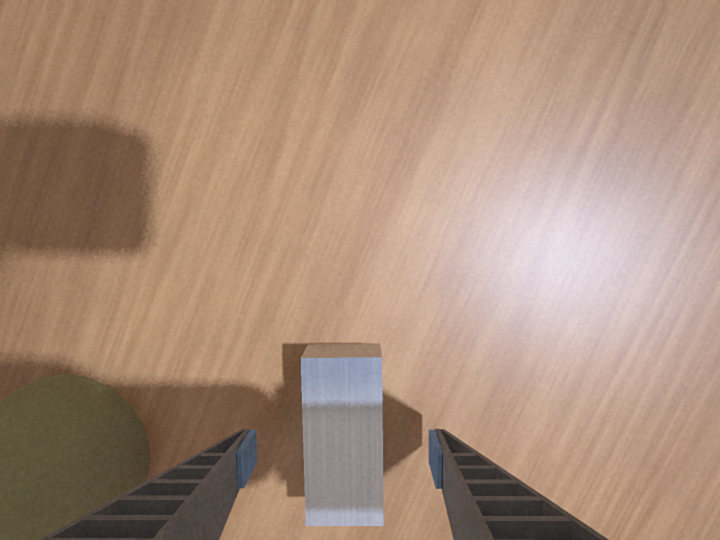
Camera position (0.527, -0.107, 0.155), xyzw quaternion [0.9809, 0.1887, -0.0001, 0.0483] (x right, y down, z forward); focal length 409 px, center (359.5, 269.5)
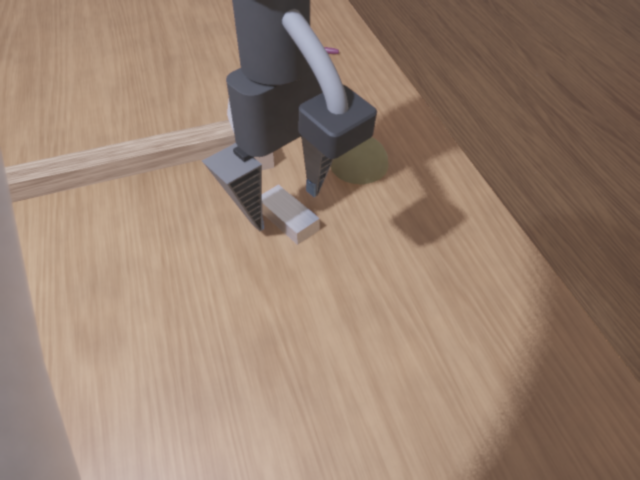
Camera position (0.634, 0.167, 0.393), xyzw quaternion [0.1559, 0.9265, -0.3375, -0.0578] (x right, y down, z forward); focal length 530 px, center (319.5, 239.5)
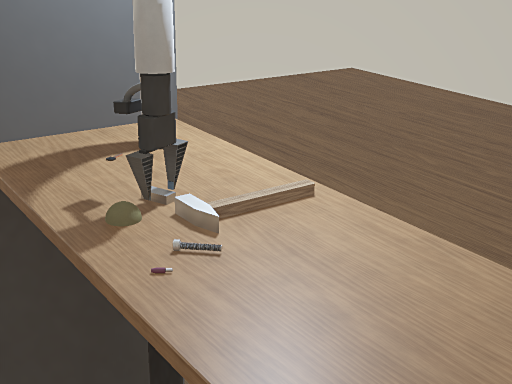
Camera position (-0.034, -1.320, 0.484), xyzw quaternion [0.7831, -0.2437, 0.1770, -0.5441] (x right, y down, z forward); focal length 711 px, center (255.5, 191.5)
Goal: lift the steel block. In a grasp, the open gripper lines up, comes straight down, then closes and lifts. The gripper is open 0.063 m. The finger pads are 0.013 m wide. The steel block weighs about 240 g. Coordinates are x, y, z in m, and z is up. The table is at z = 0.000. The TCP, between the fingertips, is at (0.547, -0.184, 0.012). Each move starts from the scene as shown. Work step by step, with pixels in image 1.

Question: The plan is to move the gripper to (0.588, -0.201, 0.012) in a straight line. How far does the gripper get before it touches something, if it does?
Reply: Path of the gripper's tip: (342, 445) to (427, 526)
Height above the table: 0.012 m to 0.012 m
After 0.027 m, a finger hits the steel block at (305, 488).
Answer: About 0.027 m

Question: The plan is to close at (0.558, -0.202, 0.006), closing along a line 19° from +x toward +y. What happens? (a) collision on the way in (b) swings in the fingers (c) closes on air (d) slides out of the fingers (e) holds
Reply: Open fingertips: (270, 485) and (433, 495)
Their height above the table: 0.006 m
Way in: clear.
The fingers overlap it by 0.011 m from their tips.
Width at the pads: 0.028 m
Once gripped, the pads press on it head-on.
Weight: about 240 g
Center of mass: (344, 431), 0.026 m horizontally from the middle of where it's gripped
The pads can hold that.
Answer: e

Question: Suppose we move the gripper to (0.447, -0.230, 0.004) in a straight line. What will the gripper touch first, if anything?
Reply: Path of the gripper's tip: (342, 445) to (63, 447)
Height above the table: 0.012 m to 0.004 m
After 0.018 m, a finger hits the steel block at (381, 471).
Answer: The steel block
